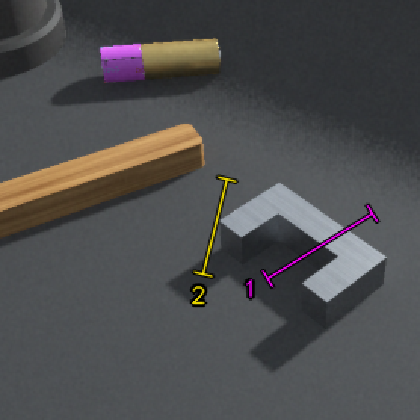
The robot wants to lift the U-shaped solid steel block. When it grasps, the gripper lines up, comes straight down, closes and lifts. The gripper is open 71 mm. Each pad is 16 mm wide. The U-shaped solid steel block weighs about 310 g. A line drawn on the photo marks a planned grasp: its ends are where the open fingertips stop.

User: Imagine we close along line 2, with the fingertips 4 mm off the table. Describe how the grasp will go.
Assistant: A finger catches its edge, and pushes it aside.
